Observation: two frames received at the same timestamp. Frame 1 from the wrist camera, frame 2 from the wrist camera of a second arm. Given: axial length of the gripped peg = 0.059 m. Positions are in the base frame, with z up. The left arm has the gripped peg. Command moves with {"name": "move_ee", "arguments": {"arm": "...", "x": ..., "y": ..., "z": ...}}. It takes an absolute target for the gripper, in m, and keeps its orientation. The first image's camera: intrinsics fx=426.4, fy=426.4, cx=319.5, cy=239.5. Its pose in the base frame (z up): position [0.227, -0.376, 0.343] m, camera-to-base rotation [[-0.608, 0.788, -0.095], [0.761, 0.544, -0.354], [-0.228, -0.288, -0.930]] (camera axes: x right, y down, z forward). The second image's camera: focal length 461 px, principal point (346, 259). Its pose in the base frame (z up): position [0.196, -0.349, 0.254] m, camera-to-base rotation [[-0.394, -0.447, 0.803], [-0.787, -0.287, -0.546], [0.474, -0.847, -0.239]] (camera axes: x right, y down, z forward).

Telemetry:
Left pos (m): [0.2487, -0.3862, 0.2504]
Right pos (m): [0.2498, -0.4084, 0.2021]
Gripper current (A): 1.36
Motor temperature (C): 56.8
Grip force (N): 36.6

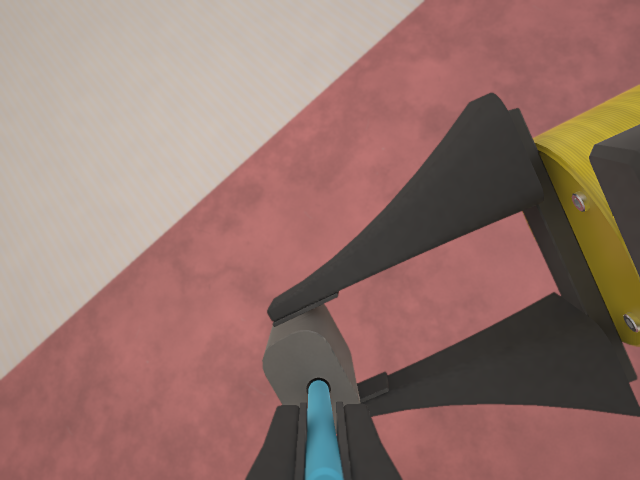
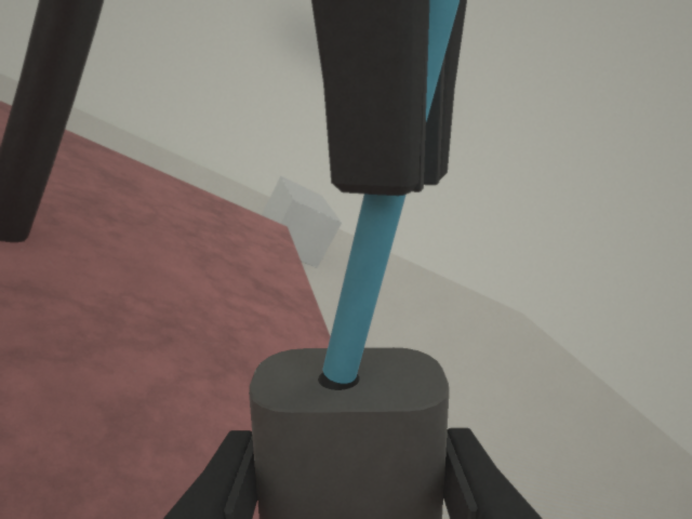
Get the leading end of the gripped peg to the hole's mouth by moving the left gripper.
{"name": "move_ee", "arguments": {"arm": "left", "x": 0.2486, "y": -0.3865, "z": 0.2498}}
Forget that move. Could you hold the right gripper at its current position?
{"name": "move_ee", "arguments": {"arm": "right", "x": 0.2498, "y": -0.4084, "z": 0.2021}}
